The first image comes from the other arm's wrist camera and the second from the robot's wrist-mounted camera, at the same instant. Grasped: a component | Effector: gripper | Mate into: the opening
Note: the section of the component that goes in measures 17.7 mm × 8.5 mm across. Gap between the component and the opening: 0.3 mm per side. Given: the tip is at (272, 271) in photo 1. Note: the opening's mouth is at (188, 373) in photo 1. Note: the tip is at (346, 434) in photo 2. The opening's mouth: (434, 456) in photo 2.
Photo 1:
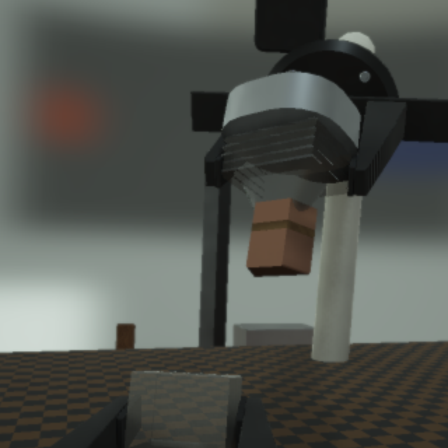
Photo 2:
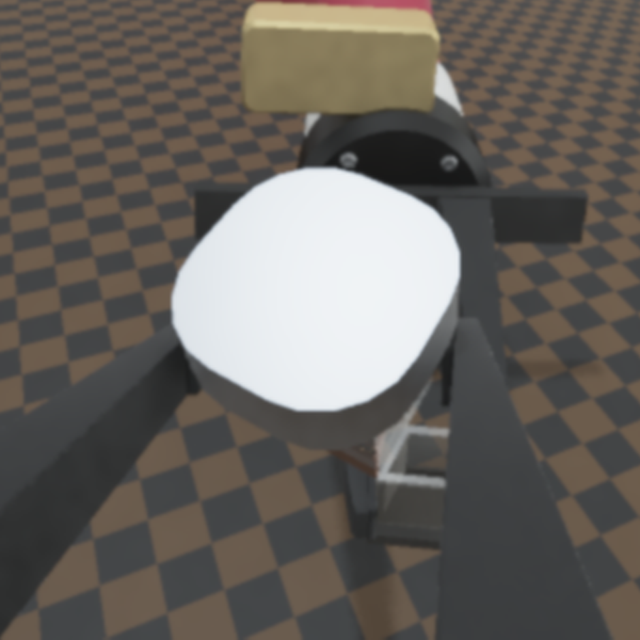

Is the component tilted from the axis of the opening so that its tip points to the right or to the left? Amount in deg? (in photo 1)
Left, 5°

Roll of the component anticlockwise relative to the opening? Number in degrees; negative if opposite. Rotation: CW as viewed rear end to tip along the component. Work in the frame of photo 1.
-24

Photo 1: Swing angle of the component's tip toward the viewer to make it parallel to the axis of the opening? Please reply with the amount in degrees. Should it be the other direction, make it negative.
-6

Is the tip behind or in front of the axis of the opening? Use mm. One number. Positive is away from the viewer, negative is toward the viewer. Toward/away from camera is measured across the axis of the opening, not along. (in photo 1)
+8.7

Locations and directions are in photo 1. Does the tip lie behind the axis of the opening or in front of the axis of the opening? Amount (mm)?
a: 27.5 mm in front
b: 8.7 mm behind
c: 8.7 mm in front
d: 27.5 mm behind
b

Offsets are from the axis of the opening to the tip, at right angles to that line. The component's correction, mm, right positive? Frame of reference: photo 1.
-18.7 mm

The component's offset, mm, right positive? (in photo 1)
18.7 mm

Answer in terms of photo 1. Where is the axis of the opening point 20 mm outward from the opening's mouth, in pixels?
(195, 286)

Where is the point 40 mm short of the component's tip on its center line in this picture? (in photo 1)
(290, 136)

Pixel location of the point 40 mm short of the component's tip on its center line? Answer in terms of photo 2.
(324, 306)

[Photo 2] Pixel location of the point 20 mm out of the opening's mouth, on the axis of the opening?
(441, 398)

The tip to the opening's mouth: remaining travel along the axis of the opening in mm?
26.1 mm

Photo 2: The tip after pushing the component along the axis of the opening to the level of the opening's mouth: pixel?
(346, 511)

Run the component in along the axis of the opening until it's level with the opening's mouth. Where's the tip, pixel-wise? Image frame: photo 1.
(267, 376)
